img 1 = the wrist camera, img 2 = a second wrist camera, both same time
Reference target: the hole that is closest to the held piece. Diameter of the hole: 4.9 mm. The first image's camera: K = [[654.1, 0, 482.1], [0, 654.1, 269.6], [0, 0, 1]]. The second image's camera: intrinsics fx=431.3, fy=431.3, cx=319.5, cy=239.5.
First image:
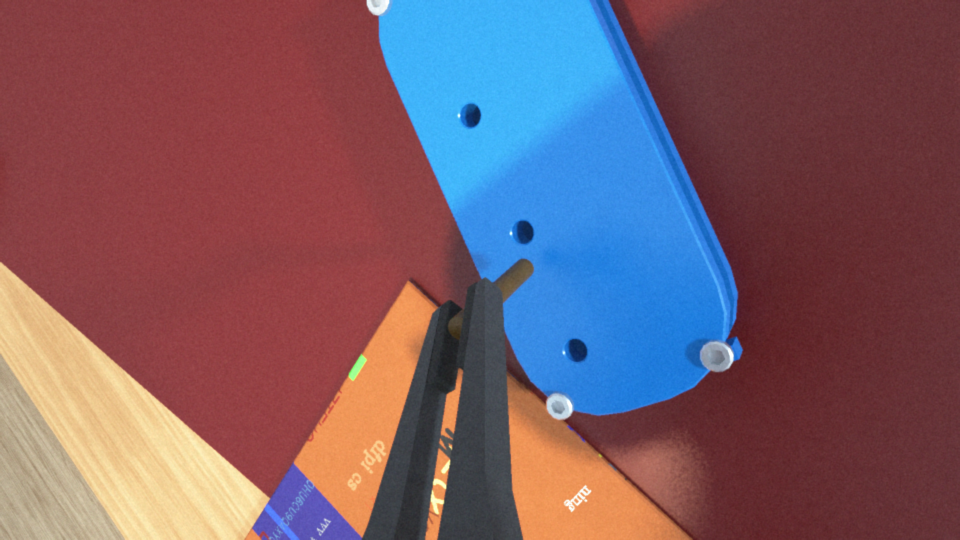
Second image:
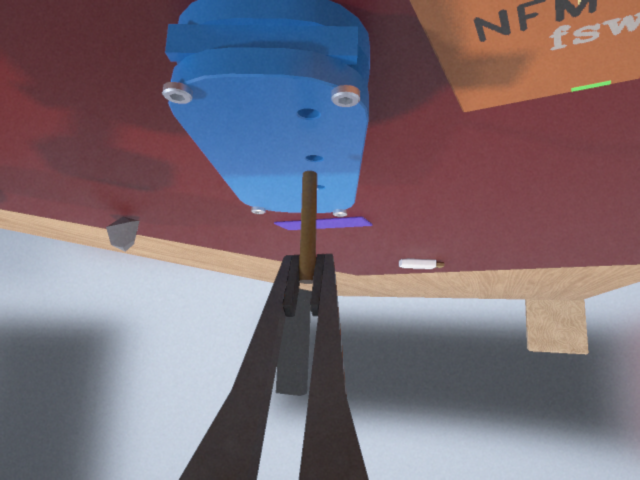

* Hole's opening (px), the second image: [314, 158]
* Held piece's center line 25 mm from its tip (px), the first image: [471, 317]
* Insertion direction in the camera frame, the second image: [0.04, -0.98, 0.18]

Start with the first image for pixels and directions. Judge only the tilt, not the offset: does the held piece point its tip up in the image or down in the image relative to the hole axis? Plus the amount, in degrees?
Up, 9 deg

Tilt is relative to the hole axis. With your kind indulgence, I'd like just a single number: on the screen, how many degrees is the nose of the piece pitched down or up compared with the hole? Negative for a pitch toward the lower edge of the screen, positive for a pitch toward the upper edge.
+9°
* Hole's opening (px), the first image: [522, 232]
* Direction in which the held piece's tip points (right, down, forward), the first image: [0.40, -0.33, 0.85]

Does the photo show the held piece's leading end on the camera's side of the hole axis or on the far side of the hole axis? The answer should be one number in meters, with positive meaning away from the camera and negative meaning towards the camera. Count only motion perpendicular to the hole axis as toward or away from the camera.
-0.0011
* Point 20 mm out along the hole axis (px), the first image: [477, 245]
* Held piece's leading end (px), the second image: [309, 174]
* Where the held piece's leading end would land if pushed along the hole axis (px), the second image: [311, 149]
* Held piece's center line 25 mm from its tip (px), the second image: [307, 264]
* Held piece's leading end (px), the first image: [524, 268]
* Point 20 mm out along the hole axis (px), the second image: [311, 227]
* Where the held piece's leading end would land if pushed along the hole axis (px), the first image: [538, 262]
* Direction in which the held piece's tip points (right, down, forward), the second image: [0.01, -0.94, 0.34]

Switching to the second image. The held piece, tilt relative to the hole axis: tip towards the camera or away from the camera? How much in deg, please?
Away, 9 deg

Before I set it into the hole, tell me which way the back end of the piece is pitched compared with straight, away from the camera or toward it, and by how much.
Toward the camera by 9°
